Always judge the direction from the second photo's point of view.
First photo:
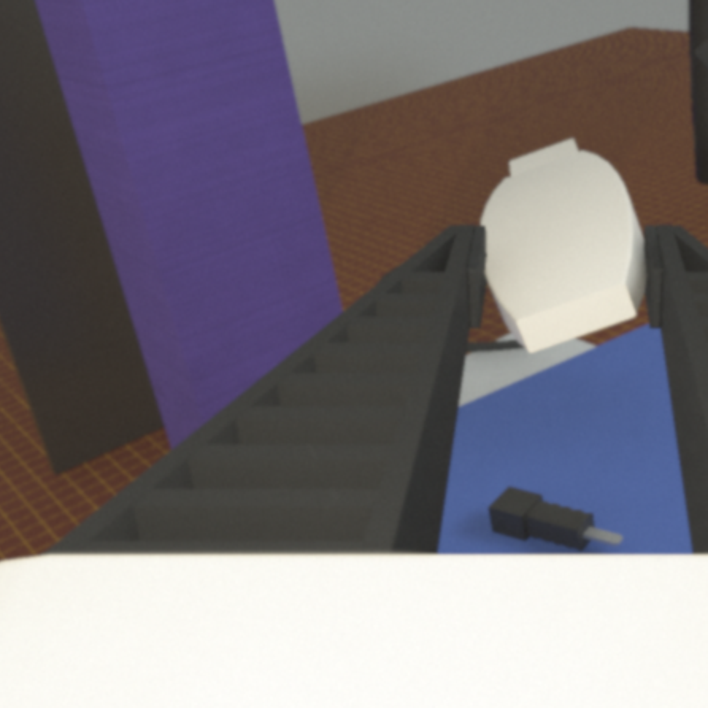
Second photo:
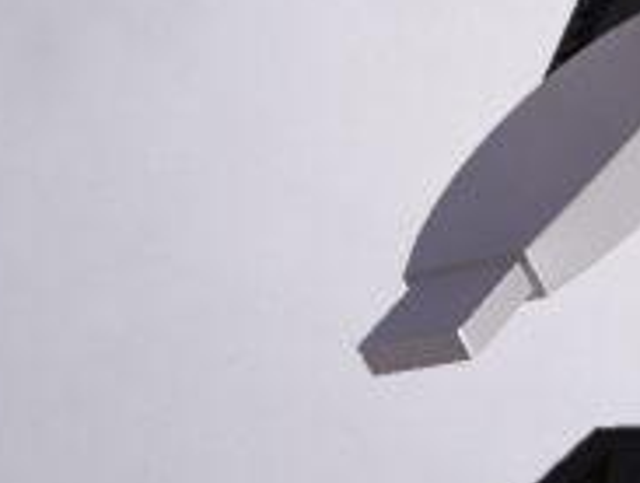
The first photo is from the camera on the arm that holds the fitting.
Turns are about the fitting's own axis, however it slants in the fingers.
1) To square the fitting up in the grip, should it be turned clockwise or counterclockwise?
counterclockwise
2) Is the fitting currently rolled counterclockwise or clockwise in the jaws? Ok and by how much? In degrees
clockwise, 19 degrees
